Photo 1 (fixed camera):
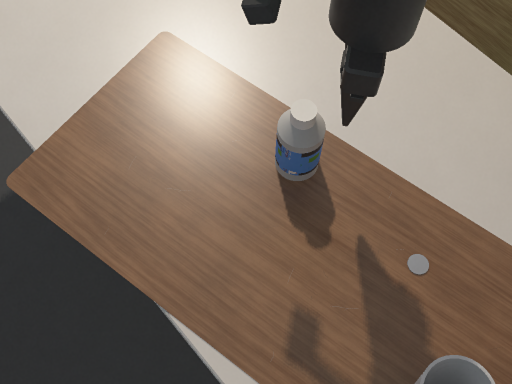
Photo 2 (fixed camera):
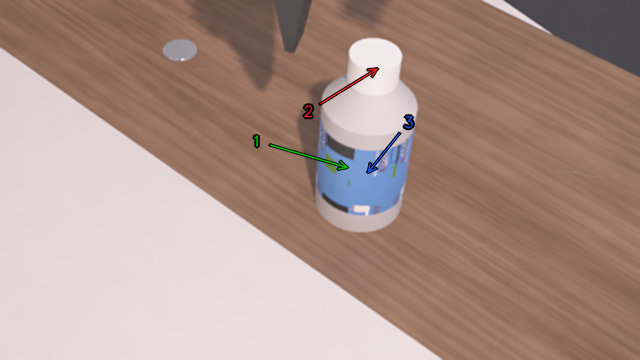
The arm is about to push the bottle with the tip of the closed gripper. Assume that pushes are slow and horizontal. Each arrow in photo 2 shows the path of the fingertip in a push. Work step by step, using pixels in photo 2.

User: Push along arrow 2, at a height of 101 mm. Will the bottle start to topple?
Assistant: Center of mass: [364, 143]
Path: [320, 104] to [376, 69]
The push is 101 mm up, and the edge of the base is 27 mm past the center of mass.
Tipping takes table friction over about 0.3, and most tables have more.
Answer: Yes
